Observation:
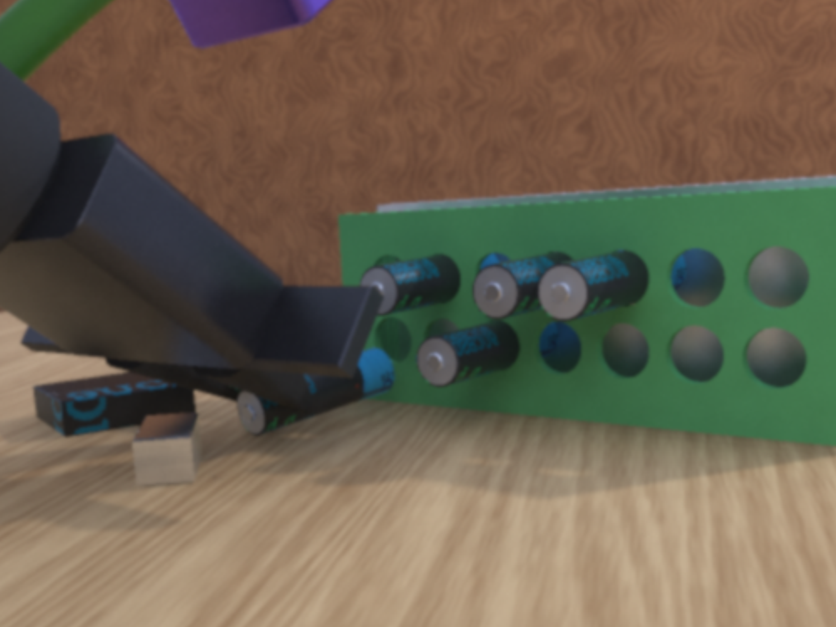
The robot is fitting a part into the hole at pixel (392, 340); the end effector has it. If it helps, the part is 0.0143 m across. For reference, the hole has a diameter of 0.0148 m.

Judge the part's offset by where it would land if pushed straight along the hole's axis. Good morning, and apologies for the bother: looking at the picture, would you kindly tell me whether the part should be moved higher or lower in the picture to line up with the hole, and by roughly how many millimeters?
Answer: Higher, by 8 mm
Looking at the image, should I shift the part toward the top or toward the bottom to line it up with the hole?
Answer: Shift it toward the top of the image.
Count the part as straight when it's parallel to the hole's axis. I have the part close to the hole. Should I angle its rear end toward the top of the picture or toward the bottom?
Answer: Top
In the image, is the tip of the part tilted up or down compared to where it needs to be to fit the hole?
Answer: up
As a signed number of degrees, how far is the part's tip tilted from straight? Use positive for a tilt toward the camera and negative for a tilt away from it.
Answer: +10°
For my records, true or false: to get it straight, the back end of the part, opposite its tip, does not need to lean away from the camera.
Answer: True
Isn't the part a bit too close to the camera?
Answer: No
